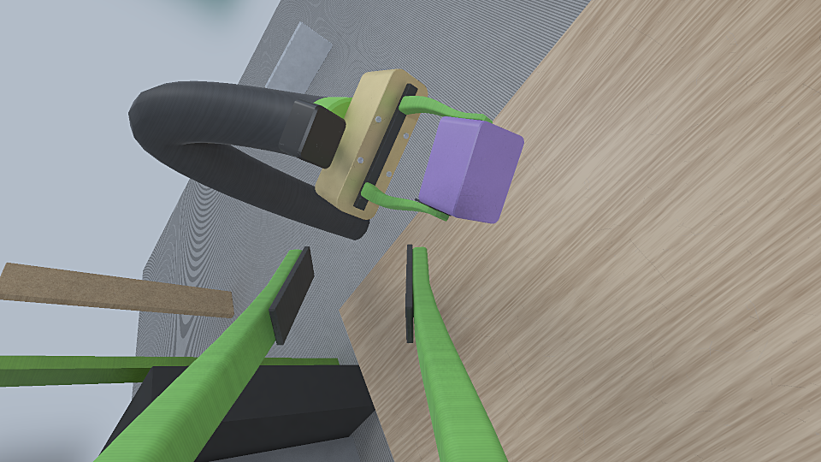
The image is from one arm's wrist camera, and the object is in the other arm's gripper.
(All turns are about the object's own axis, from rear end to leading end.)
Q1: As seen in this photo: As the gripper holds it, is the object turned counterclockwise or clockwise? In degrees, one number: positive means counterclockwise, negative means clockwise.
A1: 11.1

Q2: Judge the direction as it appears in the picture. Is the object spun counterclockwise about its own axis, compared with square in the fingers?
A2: yes
